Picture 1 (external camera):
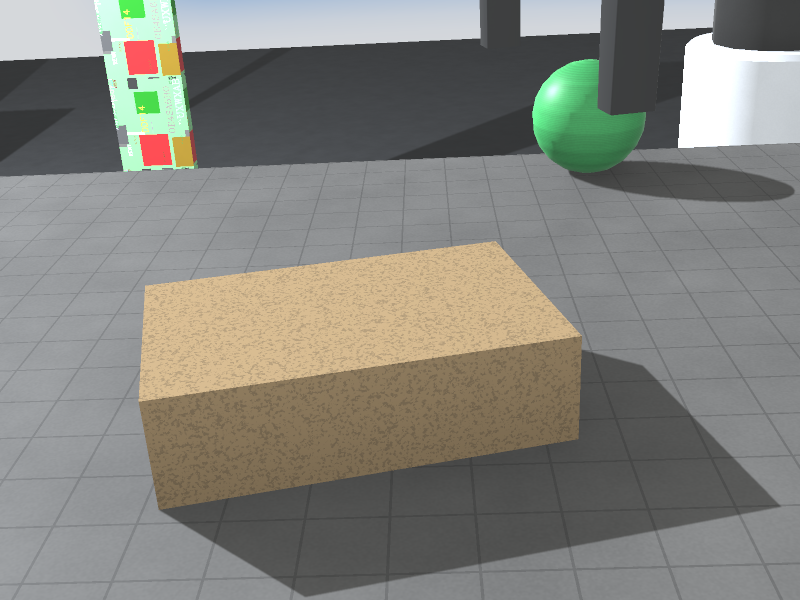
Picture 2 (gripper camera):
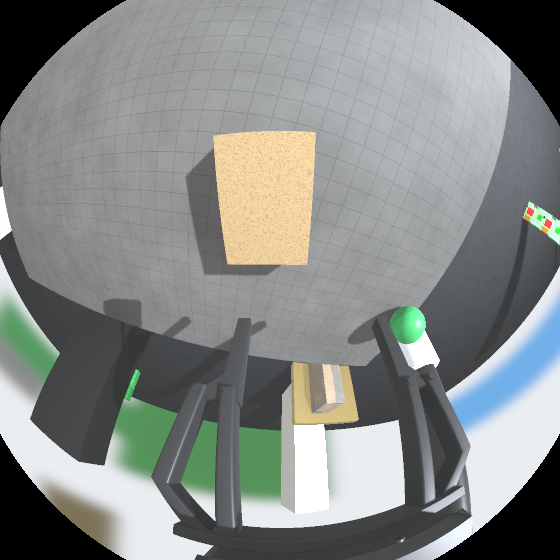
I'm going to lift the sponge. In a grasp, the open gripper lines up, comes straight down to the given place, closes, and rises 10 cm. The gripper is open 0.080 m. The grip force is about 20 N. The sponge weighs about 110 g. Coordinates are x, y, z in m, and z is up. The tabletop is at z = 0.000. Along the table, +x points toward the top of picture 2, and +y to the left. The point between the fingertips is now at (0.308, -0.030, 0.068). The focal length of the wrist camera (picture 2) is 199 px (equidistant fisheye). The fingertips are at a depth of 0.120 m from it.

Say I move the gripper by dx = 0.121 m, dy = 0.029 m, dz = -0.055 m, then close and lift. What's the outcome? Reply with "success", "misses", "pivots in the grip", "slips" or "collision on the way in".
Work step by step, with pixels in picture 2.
Open fingertips: (208, 118) and (334, 117)
Their height above the table: 0.012 m
Way in: clear.
Between the pads: nothing. They close 0.008 m to the side of it.
Answer: misses

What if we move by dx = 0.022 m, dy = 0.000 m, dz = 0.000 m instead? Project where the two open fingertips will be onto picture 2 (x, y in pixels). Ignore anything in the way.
(247, 296) and (384, 297)

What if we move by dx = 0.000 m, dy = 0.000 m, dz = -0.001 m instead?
(251, 322) and (373, 321)

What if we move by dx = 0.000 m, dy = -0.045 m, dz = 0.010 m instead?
(325, 336) and (429, 328)

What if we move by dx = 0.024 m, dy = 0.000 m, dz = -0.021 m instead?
(251, 272) and (373, 274)

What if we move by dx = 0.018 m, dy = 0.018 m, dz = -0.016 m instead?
(223, 284) and (349, 286)

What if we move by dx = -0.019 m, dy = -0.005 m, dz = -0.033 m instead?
(264, 307) and (359, 307)

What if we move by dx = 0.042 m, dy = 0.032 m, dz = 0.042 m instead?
(147, 328) and (367, 337)
